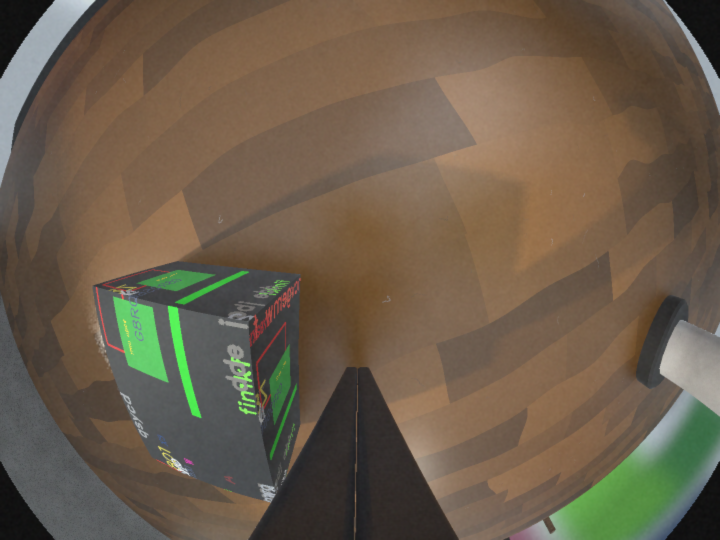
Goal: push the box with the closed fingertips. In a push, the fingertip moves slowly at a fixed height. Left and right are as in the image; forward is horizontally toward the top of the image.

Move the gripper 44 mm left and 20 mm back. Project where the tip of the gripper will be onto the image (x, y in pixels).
[265, 407]

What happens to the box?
It slides, and turns clockwise by about 25° (seen from above).
